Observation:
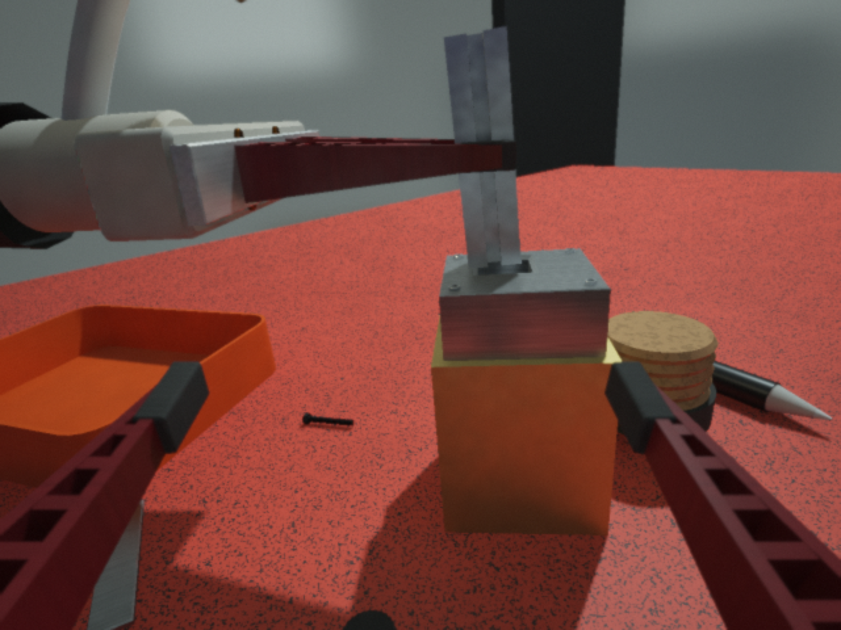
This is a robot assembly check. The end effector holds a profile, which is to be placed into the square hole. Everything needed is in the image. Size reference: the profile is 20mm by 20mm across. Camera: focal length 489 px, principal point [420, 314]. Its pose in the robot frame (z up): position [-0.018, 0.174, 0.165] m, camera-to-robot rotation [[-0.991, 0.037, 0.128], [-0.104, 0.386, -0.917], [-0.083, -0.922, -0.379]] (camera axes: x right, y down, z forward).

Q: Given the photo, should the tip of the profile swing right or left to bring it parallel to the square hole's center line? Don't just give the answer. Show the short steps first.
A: Tip at [493, 258]
50 mm back along its center line: [482, 125]
If it were straight, that would be at [490, 124]
The difference has a component of 7.7 px left
At about 2.82 px/mm, that's 7.7 / 2.82 = 2.7 mm
Its back end leans asin(2.7 / 50) = 3° that way, so its tip points right
Answer: Left

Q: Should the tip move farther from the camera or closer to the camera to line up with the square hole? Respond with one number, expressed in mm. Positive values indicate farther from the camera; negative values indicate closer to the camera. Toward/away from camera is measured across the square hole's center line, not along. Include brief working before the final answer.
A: Tip at [493, 258], square hole at [503, 264]
Gap along the axis ≈ 3.6 mm
Pushed straight in, it lands at [494, 267]
Its miss has a component of 2.4 px closer to the camera
Scale that way ≈ 0.73 px/mm
Offset = 2.4 / 0.73 = 3.3 mm
Answer: 3.3

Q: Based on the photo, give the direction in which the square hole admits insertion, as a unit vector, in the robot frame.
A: [0.00, 0.00, -1.00]

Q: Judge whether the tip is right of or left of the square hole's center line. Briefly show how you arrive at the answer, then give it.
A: Tip at [493, 258], square hole at [503, 264]
Gap along the axis ≈ 3.6 mm
Pushed straight in, it lands at [494, 267]
Its miss has a component of 9.9 px left
Scale that way ≈ 2.51 px/mm
Offset = 9.9 / 2.51 = 3.9 mm
Answer: Left

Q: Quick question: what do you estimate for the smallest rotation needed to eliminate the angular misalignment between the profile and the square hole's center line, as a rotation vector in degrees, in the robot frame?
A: [1, -3, 0]

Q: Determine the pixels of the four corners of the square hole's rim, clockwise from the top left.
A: [477, 258], [528, 255], [533, 271], [477, 273]

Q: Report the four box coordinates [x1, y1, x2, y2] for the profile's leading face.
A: [468, 248, 521, 268]

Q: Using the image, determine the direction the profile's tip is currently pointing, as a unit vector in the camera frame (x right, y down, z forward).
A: [0.14, 0.91, 0.39]

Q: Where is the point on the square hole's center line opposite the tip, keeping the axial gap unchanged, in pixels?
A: [503, 255]
